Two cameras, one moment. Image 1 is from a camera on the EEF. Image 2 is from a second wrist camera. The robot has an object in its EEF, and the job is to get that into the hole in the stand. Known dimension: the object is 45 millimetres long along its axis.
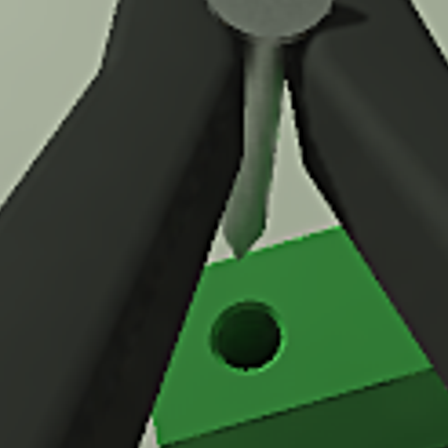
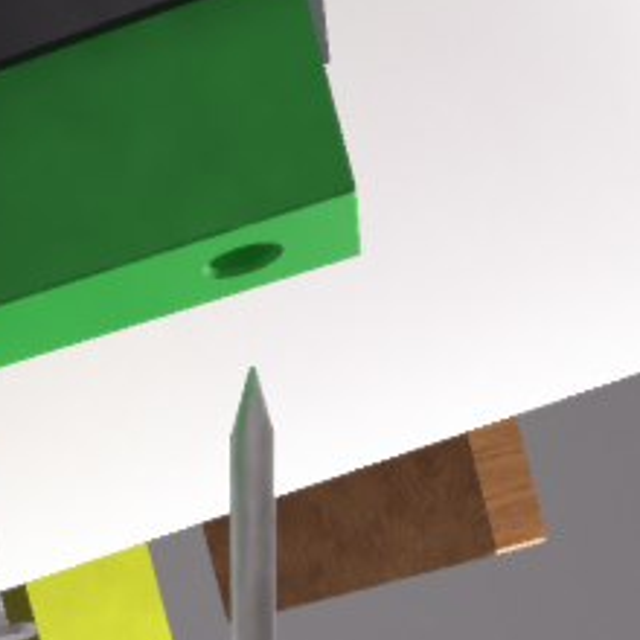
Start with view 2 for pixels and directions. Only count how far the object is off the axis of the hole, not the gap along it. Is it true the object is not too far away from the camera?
No

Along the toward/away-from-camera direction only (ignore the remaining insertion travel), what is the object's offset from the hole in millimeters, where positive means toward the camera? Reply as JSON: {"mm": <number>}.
{"mm": -4.4}

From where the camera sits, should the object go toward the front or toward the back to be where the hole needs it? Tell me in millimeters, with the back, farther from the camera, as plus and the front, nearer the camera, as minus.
-4.4 mm

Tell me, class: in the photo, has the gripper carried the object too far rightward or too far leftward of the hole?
It has carried it too far leftward.

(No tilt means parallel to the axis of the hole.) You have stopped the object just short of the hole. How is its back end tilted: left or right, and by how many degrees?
Left, 14°

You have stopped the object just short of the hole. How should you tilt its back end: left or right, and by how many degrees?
Right, 14°
